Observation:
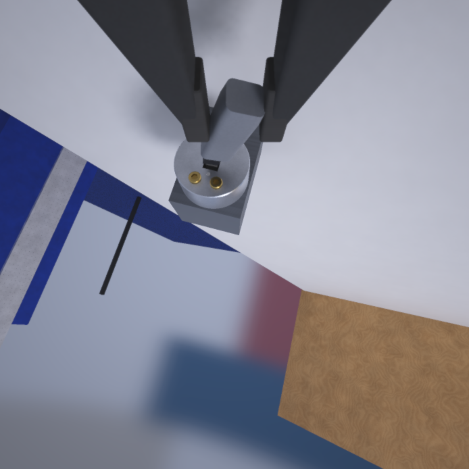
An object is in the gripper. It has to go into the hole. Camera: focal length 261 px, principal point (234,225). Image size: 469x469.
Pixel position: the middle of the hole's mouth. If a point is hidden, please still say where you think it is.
(211,163)
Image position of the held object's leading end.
(210,157)
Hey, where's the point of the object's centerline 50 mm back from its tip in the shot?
(244,101)
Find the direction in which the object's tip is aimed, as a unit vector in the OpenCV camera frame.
[-0.31, 0.13, 0.94]
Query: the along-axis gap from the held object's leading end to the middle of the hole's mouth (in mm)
6.8 mm
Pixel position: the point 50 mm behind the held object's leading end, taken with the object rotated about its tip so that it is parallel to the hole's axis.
(196,78)
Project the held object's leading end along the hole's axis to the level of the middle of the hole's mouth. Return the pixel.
(211,164)
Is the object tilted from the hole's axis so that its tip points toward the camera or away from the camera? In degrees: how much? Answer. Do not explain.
away, 11°
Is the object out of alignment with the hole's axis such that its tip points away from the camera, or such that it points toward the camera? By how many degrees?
away, 11°
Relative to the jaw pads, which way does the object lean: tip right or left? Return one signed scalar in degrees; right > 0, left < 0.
-18
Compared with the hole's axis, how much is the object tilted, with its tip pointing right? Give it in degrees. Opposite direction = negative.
-16
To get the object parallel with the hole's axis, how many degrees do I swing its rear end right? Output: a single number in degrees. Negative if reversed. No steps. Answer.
-16
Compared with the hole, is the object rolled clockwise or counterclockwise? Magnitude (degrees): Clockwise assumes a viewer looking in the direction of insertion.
counterclockwise, 15°
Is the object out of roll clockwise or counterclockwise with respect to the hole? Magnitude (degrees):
counterclockwise, 15°
